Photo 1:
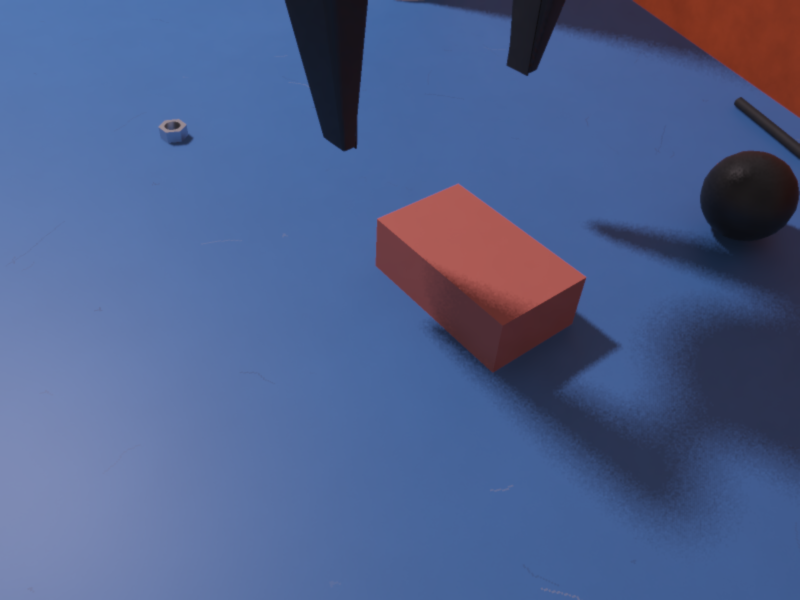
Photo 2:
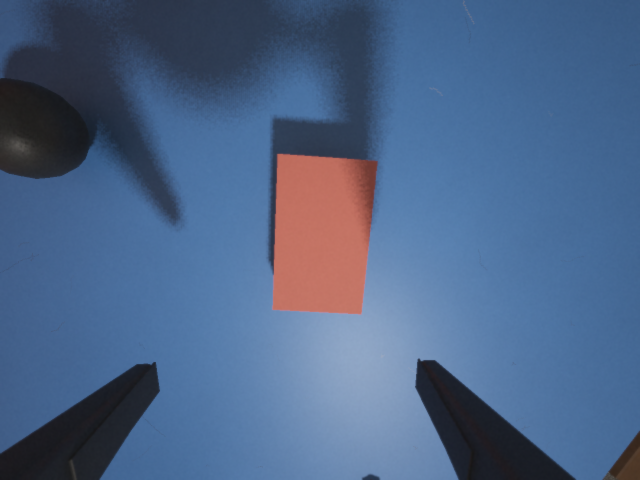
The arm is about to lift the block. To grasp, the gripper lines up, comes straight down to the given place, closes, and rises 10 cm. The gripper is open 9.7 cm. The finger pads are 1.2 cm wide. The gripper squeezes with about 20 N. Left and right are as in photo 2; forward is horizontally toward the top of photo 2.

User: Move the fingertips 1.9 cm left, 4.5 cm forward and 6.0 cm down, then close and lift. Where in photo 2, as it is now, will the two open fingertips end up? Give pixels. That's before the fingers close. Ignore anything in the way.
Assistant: (172, 230) and (349, 229)

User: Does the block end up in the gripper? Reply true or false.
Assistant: false

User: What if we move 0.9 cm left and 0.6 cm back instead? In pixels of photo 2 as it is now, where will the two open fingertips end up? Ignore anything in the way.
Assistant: (136, 390) and (392, 386)

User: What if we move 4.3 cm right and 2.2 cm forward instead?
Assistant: (271, 321) and (536, 318)

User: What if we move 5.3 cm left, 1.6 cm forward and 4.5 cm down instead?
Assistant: (97, 291) and (286, 290)

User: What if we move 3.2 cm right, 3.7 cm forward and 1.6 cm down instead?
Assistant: (249, 269) and (487, 267)

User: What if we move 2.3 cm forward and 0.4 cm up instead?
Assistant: (144, 326) and (424, 323)

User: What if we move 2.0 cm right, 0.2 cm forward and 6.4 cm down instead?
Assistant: (250, 299) and (411, 298)

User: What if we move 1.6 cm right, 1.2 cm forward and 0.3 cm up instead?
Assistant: (195, 352) and (464, 349)

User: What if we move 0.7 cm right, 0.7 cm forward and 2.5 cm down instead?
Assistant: (201, 325) and (412, 323)
